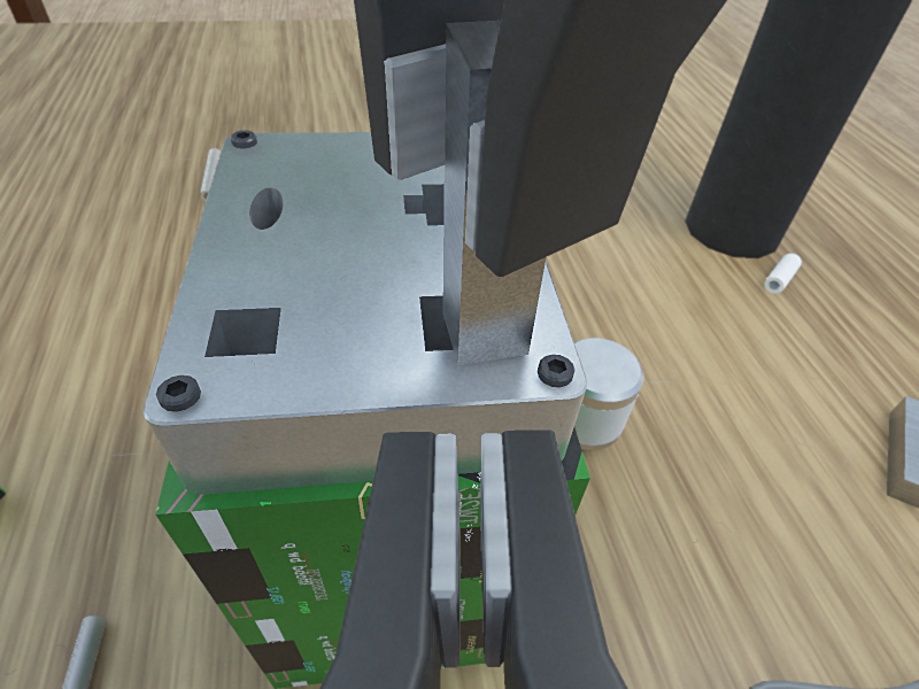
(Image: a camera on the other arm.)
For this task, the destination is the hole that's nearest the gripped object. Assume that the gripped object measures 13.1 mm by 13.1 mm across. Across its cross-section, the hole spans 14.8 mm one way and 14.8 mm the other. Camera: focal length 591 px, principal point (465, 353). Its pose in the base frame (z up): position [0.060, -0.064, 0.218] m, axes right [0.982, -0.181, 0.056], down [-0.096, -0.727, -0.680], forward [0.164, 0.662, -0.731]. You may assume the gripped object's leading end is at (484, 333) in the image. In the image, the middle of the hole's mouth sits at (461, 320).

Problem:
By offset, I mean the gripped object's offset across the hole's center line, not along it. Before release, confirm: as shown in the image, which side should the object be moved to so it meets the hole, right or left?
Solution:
Left
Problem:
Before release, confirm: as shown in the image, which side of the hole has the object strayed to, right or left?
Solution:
Right
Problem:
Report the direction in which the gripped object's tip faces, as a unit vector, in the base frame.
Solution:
[0.03, 0.04, -1.00]
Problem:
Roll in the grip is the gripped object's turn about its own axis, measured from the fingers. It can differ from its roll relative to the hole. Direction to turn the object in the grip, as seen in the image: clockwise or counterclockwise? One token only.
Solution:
counterclockwise
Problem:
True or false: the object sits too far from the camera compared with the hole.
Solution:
False
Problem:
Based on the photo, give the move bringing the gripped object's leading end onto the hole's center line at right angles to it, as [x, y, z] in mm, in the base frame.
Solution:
[-3.6, 4.4, 0.0]
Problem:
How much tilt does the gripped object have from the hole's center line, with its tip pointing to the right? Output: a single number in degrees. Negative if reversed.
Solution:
1
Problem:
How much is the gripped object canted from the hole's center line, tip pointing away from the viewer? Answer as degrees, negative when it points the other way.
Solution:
2
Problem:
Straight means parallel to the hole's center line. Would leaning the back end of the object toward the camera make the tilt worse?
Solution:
Yes
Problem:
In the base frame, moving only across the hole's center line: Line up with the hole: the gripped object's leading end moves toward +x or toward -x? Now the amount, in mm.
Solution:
3.6 mm -x
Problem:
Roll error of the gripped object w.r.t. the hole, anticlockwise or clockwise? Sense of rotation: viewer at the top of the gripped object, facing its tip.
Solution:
anticlockwise
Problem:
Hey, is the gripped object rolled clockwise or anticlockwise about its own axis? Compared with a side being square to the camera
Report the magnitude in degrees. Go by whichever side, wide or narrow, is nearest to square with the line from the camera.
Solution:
18° anticlockwise
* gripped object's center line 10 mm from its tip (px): (488, 294)
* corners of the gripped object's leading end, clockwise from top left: (442, 313), (508, 304), (528, 354), (457, 365)
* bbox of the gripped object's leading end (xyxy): [442, 304, 528, 365]
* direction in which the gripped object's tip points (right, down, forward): [-0.04, 0.65, 0.76]
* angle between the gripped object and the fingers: 0°
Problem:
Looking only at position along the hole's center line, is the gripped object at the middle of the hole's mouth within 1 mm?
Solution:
yes
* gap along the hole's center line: 0.6 mm
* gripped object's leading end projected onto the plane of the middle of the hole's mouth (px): (484, 335)
